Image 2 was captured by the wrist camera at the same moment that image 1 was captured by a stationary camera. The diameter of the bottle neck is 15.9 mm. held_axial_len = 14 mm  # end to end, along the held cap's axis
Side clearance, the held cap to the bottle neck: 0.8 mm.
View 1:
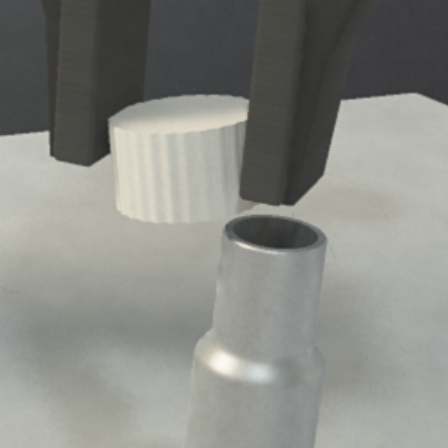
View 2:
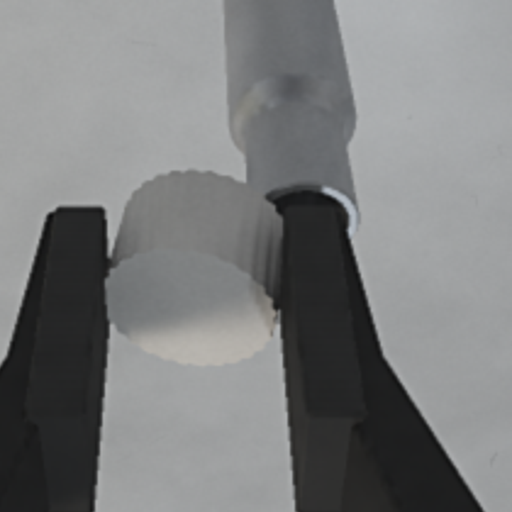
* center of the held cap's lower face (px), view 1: (190, 199)
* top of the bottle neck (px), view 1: (275, 232)
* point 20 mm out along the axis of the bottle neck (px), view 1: (290, 105)
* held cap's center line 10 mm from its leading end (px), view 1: (185, 137)
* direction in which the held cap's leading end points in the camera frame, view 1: [0.10, 0.94, 0.34]
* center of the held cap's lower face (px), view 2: (204, 229)
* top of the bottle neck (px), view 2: (304, 223)
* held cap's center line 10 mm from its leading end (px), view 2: (192, 286)
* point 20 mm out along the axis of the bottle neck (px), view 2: (318, 342)
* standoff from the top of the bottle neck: 2.1 mm
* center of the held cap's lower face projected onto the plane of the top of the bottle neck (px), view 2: (204, 218)
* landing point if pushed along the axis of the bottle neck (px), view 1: (189, 211)
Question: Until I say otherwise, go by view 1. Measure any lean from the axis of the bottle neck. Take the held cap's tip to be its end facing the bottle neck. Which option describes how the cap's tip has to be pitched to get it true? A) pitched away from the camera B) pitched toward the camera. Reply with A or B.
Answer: A
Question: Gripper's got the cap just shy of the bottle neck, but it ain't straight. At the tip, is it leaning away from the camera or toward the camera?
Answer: Toward
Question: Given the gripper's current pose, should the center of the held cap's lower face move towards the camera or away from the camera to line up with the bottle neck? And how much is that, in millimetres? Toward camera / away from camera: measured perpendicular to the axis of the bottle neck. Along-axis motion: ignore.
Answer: towards, 5.2 mm
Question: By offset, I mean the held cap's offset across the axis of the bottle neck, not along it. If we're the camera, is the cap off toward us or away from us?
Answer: away from us
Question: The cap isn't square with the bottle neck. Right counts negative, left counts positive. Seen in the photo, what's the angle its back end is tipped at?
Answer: 9°
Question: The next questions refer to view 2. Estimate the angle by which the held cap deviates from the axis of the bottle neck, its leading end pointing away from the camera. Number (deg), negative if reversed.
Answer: 0
